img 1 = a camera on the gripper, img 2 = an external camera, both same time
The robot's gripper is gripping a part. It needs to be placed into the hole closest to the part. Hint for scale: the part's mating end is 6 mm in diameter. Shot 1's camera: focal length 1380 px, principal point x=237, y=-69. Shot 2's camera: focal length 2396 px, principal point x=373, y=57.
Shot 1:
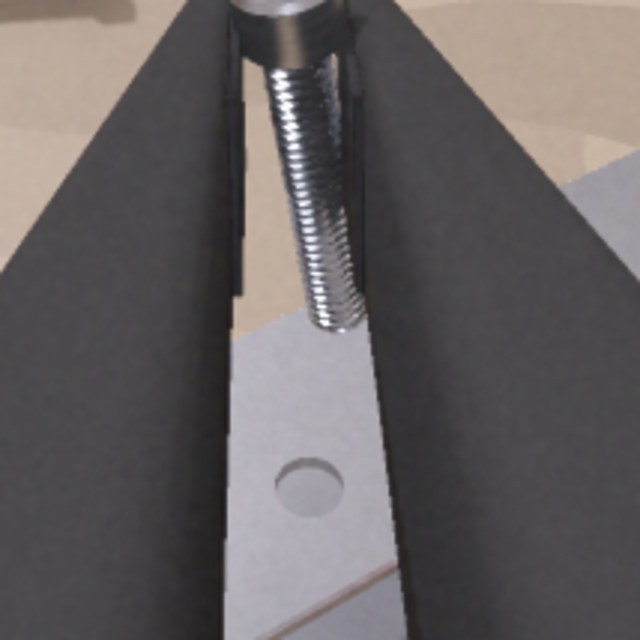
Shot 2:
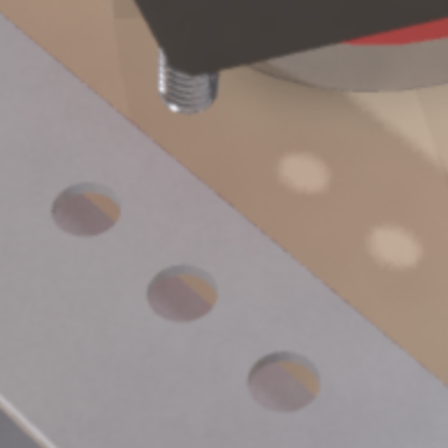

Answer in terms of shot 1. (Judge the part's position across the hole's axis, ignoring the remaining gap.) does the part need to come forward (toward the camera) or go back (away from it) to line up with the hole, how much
back, 2.0 mm
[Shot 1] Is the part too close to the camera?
Yes.
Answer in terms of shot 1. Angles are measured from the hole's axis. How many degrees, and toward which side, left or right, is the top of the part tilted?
7 degrees, left
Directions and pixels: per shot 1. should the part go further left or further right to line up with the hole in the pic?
further left
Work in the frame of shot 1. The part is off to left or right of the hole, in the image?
Right
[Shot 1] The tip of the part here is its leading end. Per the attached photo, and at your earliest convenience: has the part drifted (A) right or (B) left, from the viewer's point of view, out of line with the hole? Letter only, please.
A
